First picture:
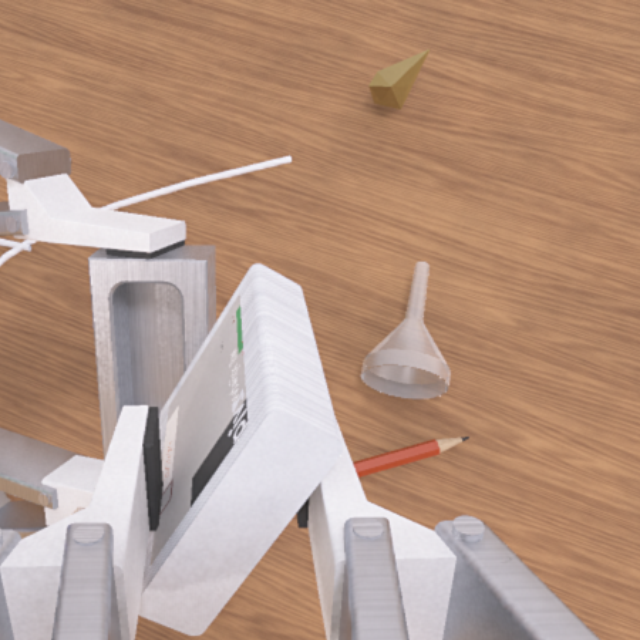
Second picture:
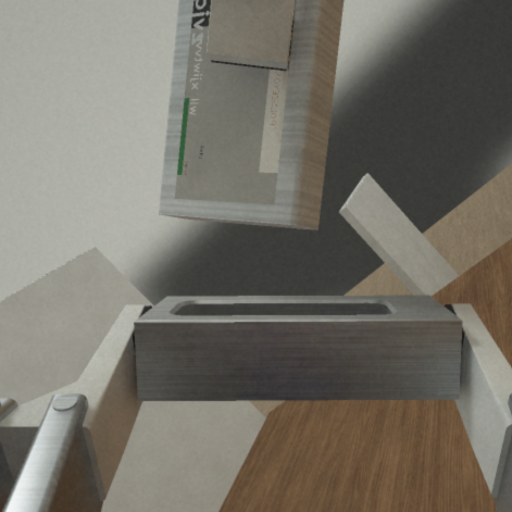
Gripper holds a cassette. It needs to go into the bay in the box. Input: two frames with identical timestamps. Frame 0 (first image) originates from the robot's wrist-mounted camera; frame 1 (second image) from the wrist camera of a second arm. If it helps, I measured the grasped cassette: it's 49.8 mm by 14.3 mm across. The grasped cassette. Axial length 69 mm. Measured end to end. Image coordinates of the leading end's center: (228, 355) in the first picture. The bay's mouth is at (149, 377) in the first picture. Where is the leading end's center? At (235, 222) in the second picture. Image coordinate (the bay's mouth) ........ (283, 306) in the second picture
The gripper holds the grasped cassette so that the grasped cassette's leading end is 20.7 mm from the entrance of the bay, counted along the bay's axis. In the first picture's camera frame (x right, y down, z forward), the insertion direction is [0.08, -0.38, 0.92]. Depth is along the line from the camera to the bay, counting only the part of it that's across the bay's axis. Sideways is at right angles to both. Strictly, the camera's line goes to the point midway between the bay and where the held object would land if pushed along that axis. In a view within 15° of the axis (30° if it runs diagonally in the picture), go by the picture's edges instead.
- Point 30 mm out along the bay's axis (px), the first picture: (127, 421)
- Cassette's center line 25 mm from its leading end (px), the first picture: (229, 405)
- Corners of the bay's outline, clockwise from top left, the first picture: (110, 283), (180, 284), (186, 462), (122, 460)
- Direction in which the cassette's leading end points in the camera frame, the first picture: [-0.03, -0.48, 0.88]
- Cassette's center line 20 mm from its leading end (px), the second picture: (242, 153)
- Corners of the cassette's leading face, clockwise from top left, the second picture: (155, 214), (295, 225), (320, 230), (187, 219)
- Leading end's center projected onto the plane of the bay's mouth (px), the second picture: (236, 291)
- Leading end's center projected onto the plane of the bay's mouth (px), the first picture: (235, 330)

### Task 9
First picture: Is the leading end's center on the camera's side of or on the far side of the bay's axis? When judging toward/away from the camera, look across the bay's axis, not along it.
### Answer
Camera's side

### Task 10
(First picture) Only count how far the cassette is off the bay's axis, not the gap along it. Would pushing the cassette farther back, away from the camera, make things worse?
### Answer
No

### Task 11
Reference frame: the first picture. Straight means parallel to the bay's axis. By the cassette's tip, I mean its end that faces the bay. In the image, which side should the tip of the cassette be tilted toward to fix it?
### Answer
Right

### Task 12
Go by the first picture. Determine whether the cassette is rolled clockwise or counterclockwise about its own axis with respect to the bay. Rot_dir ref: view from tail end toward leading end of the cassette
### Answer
Clockwise

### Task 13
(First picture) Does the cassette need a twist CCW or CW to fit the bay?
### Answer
It needs a 31° twist CCW.

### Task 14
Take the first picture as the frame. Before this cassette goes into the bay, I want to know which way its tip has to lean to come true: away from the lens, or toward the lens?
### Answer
Away from the lens

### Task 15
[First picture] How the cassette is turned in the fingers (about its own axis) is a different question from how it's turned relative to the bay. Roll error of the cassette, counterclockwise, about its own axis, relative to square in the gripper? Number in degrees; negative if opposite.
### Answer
-31
